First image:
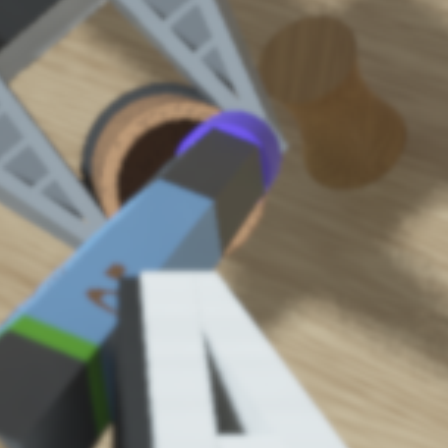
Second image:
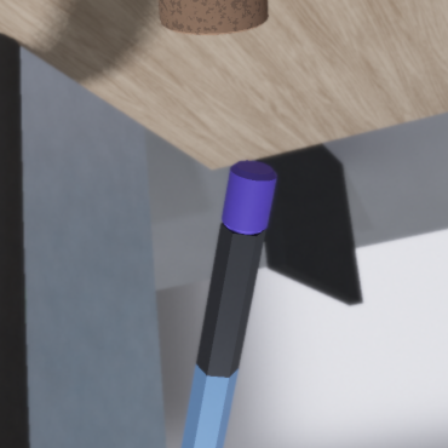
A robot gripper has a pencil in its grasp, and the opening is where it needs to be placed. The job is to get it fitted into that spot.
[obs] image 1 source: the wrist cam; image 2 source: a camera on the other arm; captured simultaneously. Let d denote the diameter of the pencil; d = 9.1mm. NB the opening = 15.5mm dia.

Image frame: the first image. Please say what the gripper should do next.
Swing the pencil's back end 13 degrees right and 5 degrees up in the image, pivoting on its leading end. Move the pencil 2.7 mm left and 5.3 mm down in the image. Then guide it straight in.
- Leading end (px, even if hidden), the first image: (236, 154)
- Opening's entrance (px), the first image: (184, 186)
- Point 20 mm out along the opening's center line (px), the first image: (200, 201)
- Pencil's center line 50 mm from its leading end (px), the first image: (158, 247)
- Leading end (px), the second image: (254, 167)
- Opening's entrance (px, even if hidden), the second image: (214, 20)
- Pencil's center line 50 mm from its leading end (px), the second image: (214, 384)
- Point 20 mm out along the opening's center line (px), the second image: (222, 124)
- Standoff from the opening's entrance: 28.2 mm
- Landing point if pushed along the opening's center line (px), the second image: (246, 22)
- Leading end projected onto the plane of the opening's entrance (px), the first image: (209, 139)

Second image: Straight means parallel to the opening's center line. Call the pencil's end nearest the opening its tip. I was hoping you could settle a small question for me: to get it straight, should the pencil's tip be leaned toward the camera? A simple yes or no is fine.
Yes

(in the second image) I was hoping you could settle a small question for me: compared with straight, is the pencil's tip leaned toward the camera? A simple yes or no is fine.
No
